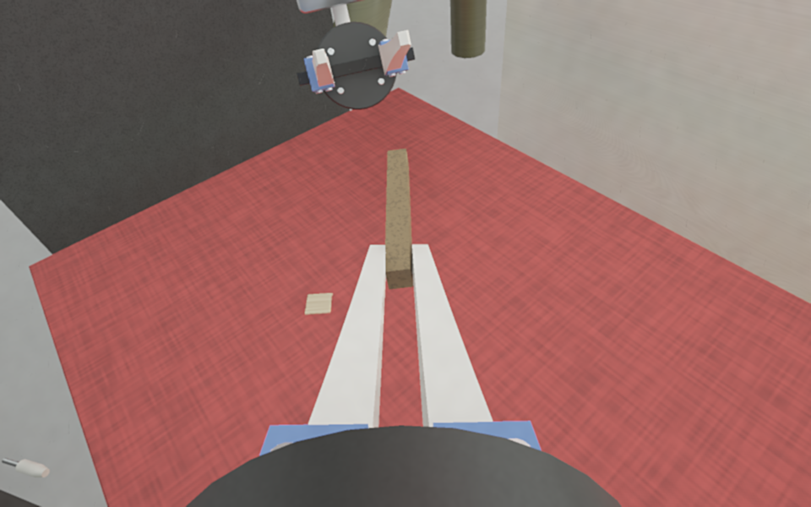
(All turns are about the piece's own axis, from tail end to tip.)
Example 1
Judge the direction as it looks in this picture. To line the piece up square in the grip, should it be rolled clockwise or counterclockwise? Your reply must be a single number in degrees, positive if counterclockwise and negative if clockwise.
-8.2
